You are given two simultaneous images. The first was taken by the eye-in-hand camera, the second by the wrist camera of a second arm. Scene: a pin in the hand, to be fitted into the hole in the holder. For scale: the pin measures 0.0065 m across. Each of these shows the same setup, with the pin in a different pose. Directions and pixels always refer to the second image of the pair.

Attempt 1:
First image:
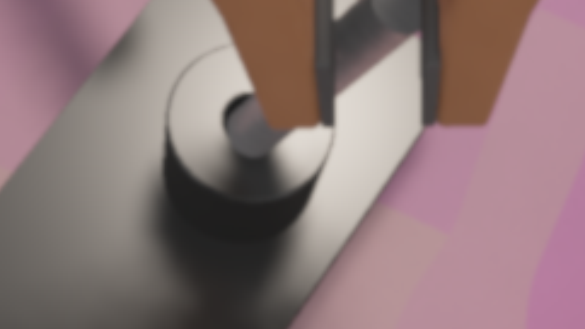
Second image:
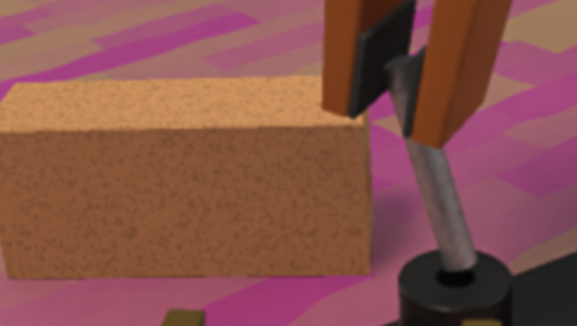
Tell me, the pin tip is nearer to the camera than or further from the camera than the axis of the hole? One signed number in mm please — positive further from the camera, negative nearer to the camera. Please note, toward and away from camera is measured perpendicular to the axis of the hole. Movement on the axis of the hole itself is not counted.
+2.1
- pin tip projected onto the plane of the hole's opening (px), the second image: (460, 270)

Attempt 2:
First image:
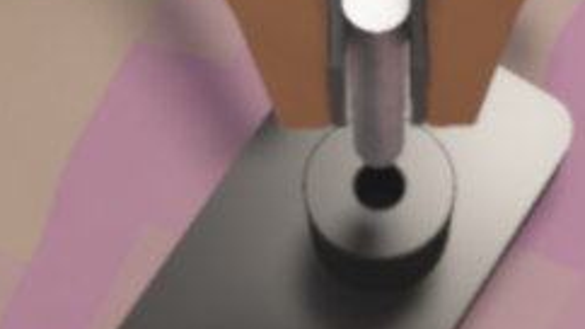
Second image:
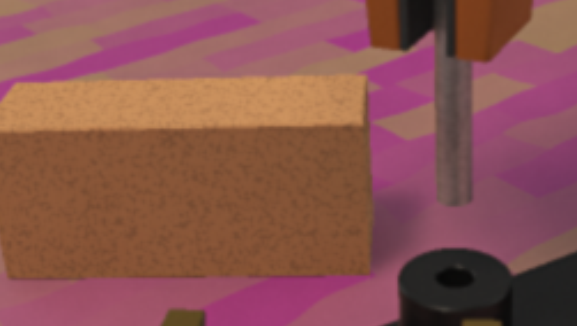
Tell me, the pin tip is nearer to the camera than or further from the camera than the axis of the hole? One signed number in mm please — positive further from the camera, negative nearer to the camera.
0.0
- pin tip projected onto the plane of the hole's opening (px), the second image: (455, 276)
